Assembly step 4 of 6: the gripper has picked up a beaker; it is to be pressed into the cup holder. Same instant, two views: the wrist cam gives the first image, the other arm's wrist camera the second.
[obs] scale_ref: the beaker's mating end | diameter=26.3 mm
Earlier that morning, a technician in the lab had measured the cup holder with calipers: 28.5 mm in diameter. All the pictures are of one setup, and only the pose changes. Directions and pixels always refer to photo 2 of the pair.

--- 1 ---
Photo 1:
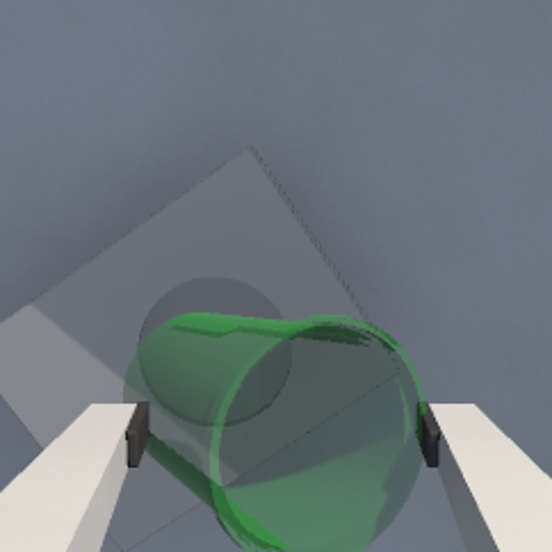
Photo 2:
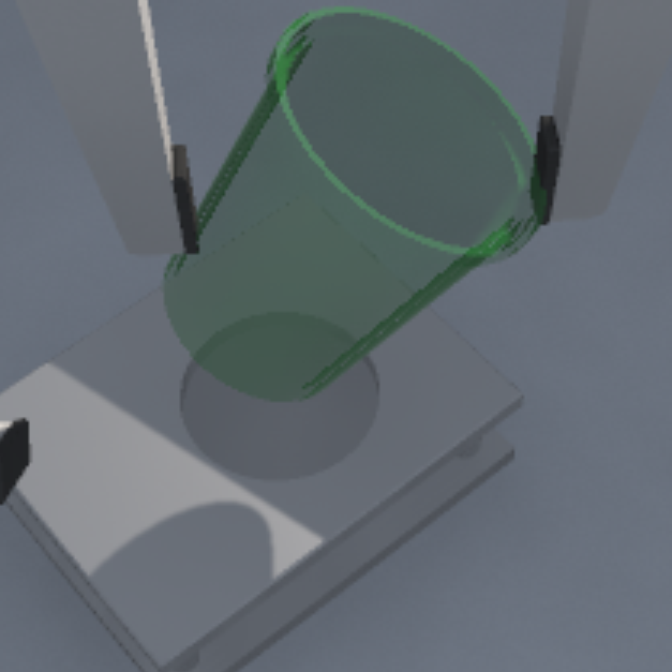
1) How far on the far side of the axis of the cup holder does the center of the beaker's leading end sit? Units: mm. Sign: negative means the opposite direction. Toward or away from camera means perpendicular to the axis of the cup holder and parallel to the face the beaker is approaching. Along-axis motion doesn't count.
-2

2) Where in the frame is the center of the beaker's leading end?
(255, 314)

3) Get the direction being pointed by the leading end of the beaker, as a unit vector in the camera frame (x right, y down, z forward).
[-0.51, 0.49, 0.70]

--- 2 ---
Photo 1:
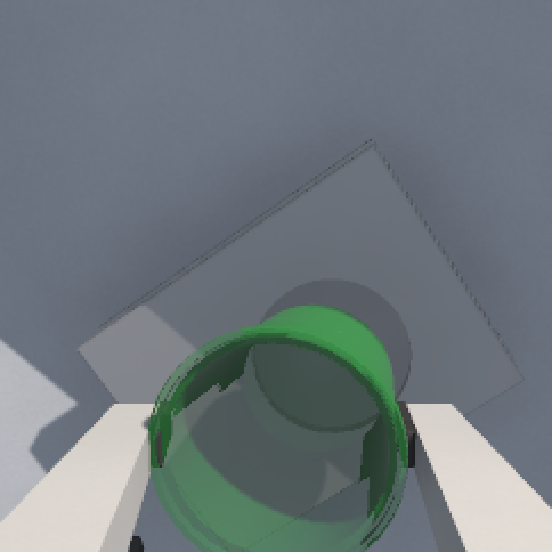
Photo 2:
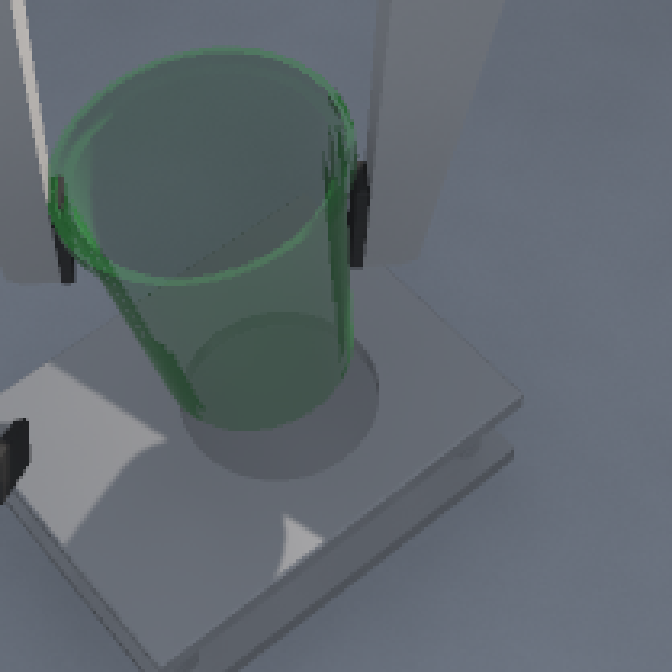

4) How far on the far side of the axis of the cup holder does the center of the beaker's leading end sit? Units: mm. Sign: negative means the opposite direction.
-1

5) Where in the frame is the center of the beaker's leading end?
(256, 347)

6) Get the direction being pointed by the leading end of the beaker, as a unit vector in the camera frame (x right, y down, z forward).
[0.11, 0.50, 0.86]

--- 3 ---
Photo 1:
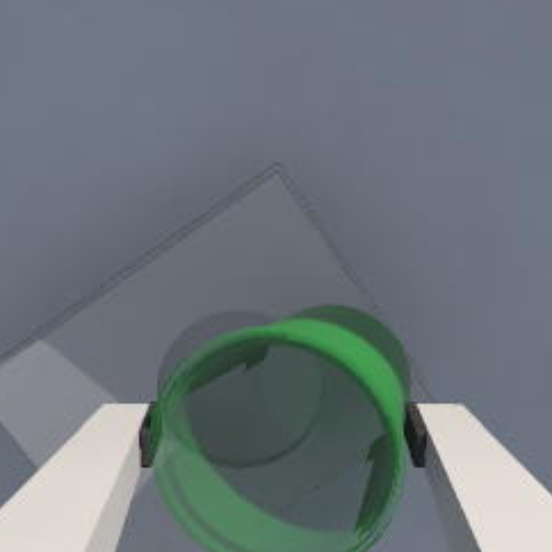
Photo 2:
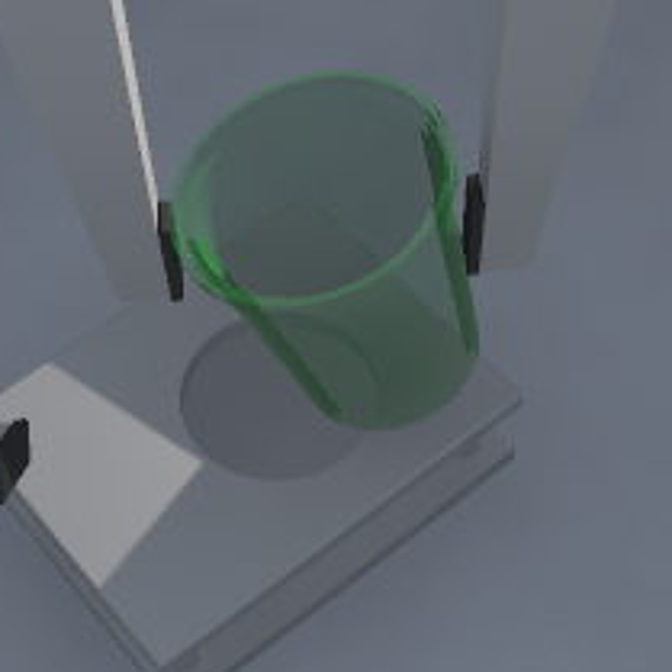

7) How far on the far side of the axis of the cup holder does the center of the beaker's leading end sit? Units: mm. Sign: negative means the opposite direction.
4

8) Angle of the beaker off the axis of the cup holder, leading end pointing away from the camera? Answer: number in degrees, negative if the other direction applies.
1

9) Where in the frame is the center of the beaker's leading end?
(388, 348)

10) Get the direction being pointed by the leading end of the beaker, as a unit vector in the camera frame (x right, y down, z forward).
[0.26, 0.47, 0.84]

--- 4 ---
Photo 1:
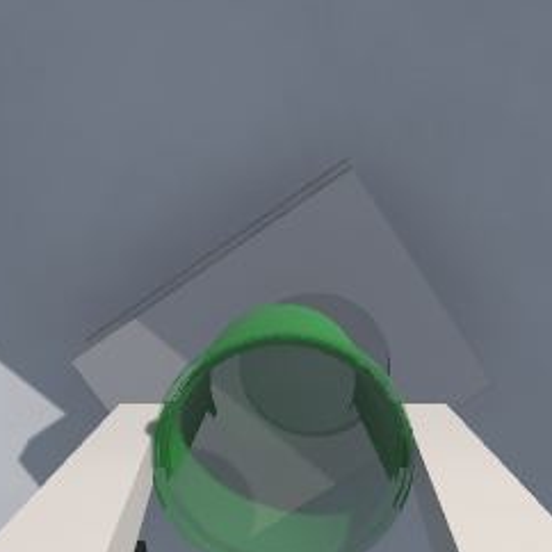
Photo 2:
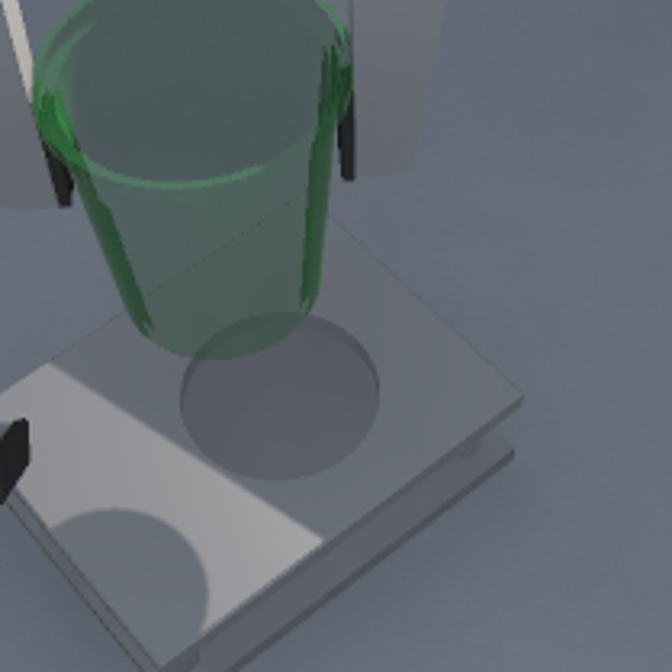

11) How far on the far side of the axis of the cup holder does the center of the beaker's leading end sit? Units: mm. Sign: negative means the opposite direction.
4

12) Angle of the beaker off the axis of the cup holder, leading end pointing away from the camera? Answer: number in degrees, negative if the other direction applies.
0

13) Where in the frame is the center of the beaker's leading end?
(220, 276)

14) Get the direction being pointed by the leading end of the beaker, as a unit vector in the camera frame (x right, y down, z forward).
[0.01, 0.51, 0.86]
